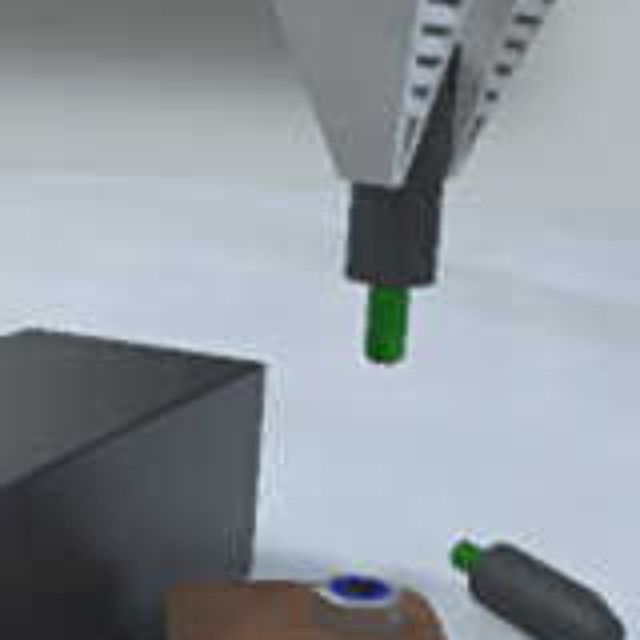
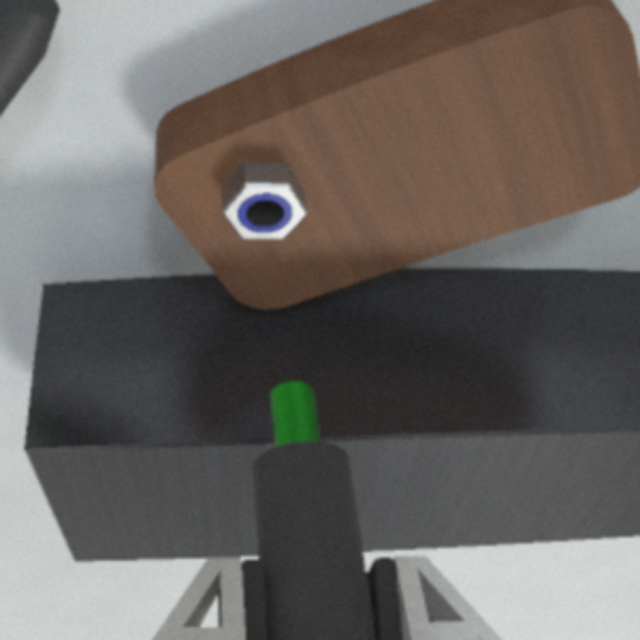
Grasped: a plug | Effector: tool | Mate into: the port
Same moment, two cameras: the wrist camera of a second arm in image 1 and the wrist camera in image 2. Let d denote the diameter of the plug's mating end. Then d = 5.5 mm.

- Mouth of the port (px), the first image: (359, 588)
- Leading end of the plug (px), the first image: (383, 361)
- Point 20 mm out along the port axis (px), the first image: (373, 449)
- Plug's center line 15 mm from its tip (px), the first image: (392, 248)
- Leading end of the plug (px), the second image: (291, 389)
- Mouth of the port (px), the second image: (265, 213)
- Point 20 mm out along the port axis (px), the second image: (274, 316)
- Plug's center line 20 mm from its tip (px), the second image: (308, 536)
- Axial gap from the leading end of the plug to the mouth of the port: 32.4 mm
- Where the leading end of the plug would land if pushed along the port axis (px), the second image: (273, 209)
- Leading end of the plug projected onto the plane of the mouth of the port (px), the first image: (361, 591)
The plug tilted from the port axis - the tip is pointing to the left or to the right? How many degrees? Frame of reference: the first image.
2° right
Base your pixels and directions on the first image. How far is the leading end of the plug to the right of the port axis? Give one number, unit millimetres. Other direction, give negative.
0.3
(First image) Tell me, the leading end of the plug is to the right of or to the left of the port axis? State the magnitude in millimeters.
0.3 mm right
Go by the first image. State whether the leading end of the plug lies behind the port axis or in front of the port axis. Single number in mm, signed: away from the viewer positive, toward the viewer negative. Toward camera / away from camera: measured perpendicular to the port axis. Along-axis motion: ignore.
-1.4
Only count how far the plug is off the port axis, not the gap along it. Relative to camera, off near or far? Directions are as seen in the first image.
Near
